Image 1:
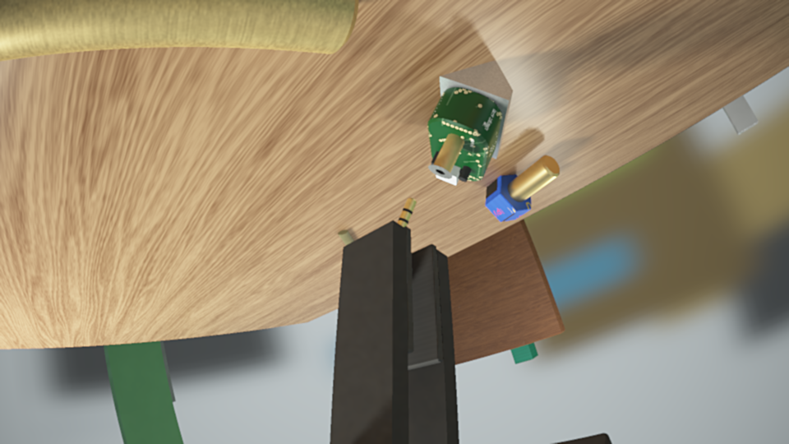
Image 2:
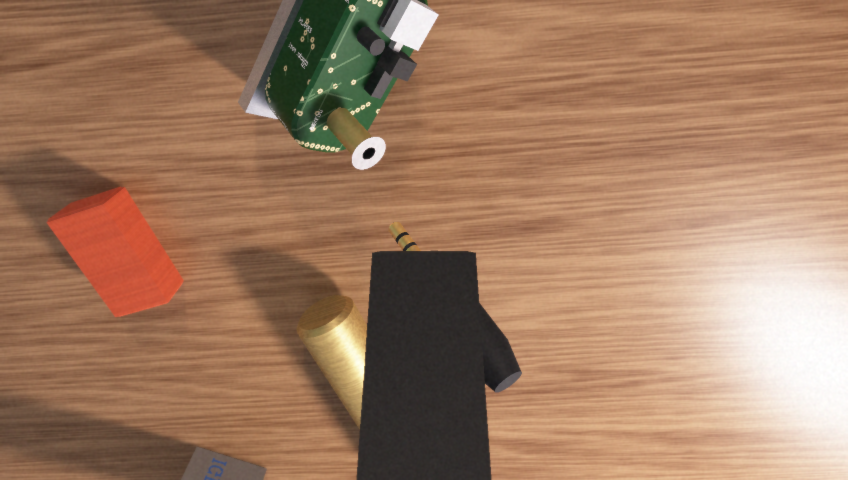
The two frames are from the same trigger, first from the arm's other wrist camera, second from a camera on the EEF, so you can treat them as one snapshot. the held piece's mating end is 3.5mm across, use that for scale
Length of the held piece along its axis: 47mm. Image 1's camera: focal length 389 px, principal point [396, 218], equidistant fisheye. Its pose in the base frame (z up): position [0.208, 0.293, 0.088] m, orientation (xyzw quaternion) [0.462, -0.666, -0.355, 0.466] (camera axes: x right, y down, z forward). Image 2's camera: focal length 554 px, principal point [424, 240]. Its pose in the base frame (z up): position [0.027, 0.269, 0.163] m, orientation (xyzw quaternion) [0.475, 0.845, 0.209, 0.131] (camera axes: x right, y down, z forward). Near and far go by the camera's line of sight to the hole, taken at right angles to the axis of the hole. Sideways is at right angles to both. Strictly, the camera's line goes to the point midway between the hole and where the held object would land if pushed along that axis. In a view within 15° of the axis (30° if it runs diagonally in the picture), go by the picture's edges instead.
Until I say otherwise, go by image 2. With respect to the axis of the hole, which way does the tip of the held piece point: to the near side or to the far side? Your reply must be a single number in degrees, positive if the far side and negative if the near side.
2
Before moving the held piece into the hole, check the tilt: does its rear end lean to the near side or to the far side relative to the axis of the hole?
Near side
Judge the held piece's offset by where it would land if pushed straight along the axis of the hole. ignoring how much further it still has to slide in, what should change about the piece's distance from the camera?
make it closer
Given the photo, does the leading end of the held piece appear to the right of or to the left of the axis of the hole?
Left
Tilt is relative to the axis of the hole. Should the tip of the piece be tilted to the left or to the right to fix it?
The tip should be tilted to the left.
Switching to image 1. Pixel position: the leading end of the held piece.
[412, 199]
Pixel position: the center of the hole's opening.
[440, 172]
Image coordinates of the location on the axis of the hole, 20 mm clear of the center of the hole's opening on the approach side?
[417, 219]
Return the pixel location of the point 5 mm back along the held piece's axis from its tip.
[407, 212]
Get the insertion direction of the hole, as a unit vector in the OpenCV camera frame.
[0.44, -0.88, 0.20]
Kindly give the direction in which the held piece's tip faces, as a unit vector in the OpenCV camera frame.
[0.39, -0.89, 0.24]
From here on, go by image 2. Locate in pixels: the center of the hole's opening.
[368, 153]
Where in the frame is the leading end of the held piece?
[393, 225]
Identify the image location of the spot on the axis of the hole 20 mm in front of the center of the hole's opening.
[414, 204]
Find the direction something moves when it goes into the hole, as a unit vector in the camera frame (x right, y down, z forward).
[-0.57, -0.66, 0.48]
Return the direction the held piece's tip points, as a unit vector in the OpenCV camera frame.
[-0.52, -0.68, 0.51]
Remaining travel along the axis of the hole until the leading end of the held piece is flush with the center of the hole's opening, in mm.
16.4 mm
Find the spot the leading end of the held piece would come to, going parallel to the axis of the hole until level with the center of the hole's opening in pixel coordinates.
[358, 184]
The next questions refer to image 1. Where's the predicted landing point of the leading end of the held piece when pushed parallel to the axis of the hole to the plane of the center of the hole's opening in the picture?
[432, 158]
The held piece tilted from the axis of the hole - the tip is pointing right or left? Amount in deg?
Left, 3°
